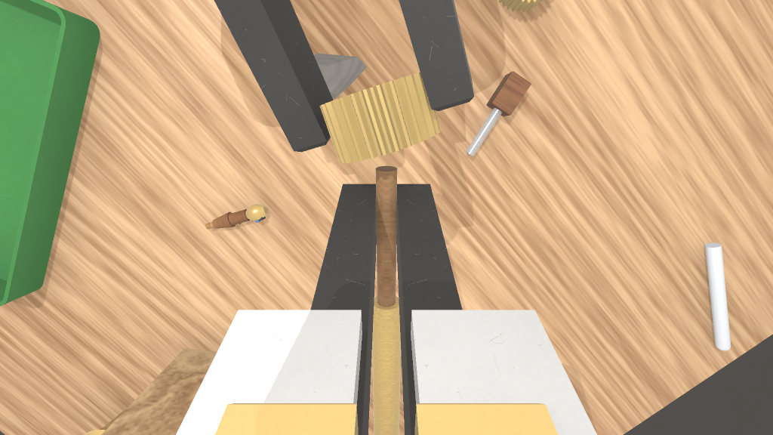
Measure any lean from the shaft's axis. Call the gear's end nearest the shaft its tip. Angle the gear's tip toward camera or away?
away

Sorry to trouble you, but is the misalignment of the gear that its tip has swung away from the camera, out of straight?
No

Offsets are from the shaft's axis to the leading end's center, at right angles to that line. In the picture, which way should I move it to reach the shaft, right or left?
left

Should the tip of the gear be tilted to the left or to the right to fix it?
The tip should be tilted to the left.

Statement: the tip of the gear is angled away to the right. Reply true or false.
true
